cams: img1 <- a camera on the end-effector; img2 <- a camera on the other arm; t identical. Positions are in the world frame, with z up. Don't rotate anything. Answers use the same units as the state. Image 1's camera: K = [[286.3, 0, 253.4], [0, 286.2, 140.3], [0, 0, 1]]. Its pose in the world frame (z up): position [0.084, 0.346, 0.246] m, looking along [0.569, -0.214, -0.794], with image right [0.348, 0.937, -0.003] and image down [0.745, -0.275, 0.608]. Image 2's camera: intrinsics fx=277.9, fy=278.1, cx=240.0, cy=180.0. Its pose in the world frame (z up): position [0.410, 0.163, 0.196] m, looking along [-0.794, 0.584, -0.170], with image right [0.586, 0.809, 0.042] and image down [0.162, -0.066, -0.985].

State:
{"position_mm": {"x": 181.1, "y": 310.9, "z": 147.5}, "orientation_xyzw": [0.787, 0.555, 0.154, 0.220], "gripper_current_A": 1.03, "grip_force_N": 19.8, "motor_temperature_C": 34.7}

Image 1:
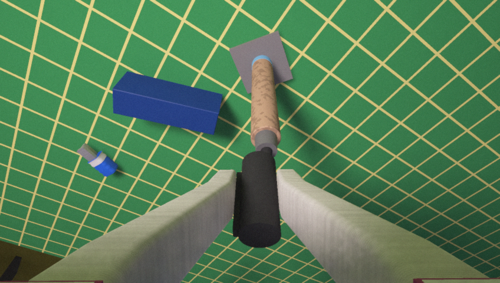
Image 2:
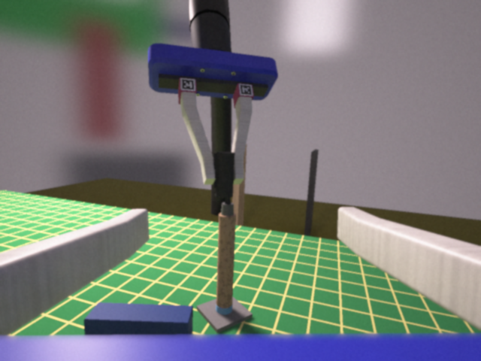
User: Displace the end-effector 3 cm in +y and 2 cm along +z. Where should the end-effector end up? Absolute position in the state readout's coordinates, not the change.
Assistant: {"x": 181.1, "y": 340.9, "z": 167.5}

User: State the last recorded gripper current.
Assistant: 1.03 A
